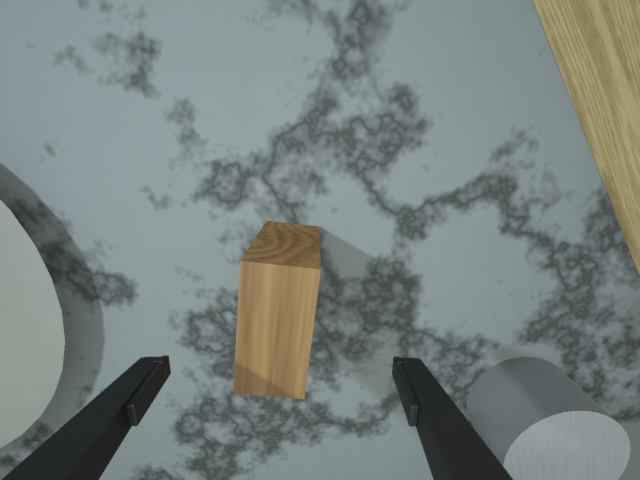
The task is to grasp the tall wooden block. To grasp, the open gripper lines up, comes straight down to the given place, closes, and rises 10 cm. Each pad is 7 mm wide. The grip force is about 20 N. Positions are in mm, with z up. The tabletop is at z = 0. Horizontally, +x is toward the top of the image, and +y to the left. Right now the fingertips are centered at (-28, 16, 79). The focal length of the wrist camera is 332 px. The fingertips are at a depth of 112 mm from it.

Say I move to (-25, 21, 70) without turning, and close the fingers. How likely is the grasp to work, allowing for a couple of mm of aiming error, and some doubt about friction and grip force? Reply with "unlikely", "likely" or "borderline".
unlikely

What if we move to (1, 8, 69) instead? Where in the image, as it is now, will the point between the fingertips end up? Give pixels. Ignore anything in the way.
(305, 273)

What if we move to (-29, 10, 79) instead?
(301, 367)
